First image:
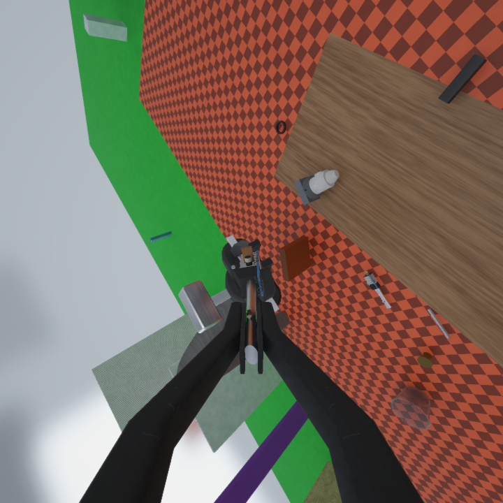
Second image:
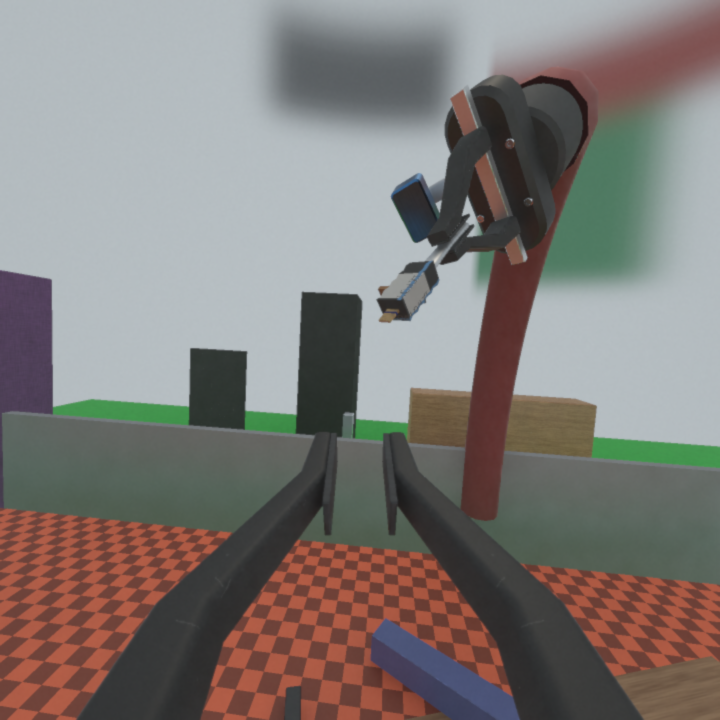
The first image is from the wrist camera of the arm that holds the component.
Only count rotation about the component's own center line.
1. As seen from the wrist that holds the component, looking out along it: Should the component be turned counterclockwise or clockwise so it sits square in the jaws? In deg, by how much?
10° clockwise
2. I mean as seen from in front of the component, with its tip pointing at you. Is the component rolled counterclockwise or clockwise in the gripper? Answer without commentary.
Clockwise
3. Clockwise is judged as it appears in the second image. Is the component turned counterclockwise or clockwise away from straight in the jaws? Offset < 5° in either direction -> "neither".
Clockwise
